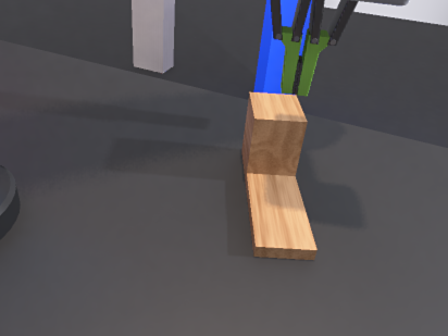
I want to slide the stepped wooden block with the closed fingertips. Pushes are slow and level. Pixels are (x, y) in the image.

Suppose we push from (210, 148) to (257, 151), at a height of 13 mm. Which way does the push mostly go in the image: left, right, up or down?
right

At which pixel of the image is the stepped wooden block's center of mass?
(272, 151)

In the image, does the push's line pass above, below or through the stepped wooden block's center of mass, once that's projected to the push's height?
Above it

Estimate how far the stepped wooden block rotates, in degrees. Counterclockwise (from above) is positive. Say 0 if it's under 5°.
-23
